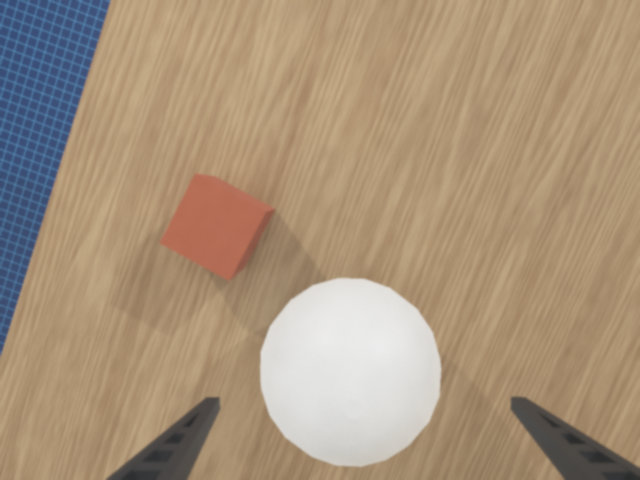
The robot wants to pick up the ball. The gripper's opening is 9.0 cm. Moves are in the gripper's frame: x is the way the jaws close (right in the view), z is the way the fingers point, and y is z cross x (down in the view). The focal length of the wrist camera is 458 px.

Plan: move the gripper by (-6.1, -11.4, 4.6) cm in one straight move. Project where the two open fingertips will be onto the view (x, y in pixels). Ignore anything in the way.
(84, 69) and (314, 65)

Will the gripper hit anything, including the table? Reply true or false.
false
